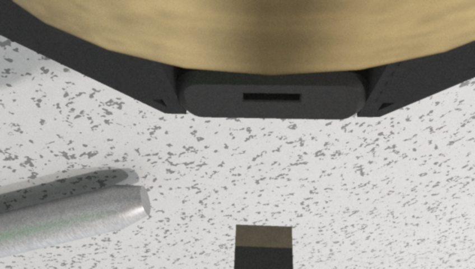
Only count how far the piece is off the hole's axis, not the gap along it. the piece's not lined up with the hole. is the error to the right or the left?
to the left
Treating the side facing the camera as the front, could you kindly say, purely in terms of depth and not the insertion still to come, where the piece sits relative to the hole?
Behind it
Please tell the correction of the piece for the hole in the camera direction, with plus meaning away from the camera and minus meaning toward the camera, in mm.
-7 mm
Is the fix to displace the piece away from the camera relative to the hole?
No
